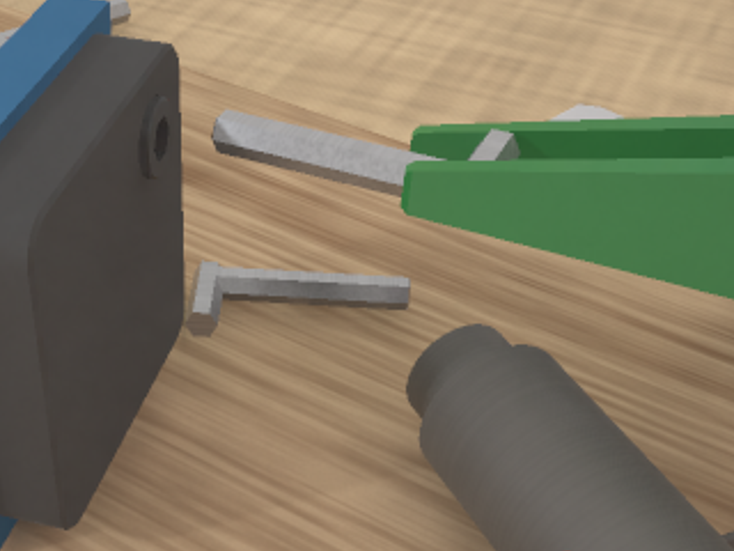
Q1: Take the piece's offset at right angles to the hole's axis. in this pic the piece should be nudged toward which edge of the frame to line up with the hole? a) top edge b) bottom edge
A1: b
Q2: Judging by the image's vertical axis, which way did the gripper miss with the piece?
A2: Up
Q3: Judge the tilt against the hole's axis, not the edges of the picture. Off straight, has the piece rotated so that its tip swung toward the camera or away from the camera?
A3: Away from the camera
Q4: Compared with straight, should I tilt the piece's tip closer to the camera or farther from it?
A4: Closer to the camera.
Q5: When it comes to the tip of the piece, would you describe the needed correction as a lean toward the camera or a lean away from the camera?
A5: Toward
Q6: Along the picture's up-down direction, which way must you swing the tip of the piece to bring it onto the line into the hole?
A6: Downward
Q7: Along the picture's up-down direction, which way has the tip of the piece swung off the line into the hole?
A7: Upward
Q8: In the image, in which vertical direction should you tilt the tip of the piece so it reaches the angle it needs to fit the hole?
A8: Down
